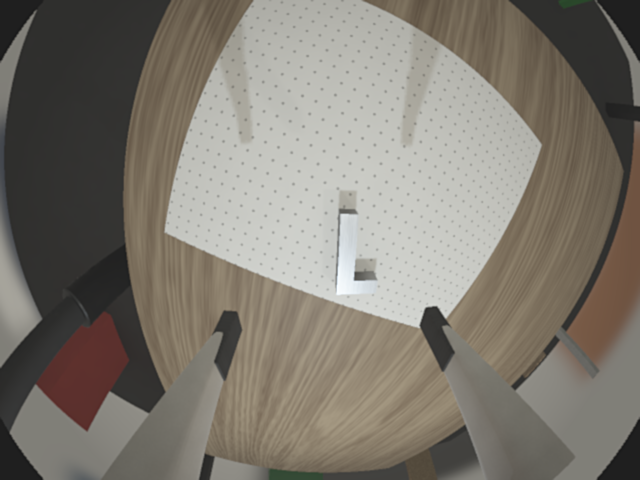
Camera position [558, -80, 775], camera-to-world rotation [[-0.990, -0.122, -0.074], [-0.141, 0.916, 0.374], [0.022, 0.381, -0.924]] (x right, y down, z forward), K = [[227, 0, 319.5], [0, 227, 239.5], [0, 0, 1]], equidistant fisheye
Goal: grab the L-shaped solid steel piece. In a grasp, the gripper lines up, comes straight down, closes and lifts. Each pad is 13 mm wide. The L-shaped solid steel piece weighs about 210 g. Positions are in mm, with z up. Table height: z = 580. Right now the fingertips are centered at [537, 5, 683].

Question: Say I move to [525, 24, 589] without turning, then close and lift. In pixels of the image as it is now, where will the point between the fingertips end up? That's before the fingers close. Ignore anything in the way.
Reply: [335, 270]

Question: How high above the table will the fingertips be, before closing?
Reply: 9 mm

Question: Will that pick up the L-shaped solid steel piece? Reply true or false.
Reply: true

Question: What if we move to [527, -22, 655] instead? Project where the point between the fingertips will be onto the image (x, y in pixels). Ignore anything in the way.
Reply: [353, 259]

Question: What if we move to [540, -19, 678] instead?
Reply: [334, 281]

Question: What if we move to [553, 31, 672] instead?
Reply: [300, 337]

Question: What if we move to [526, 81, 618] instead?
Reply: [326, 334]
